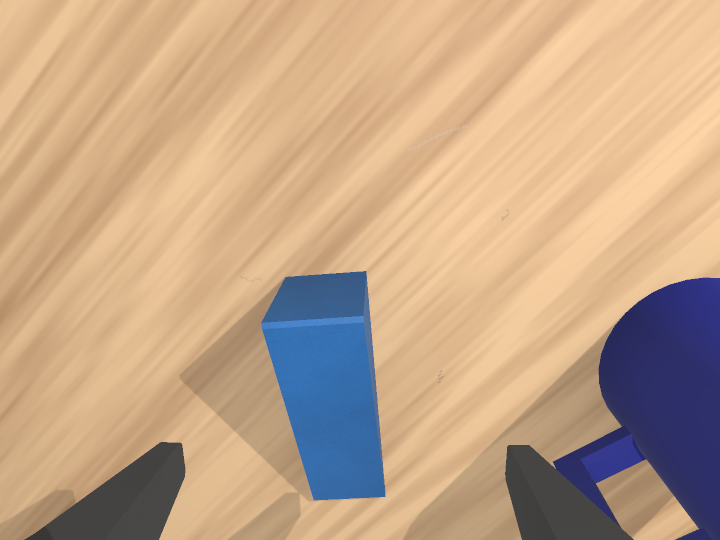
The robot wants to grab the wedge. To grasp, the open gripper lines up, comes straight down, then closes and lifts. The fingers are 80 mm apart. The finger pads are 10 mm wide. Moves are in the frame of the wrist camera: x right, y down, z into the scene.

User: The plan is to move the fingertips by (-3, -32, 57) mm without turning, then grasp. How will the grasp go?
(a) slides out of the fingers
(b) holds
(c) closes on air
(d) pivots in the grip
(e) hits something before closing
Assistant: b
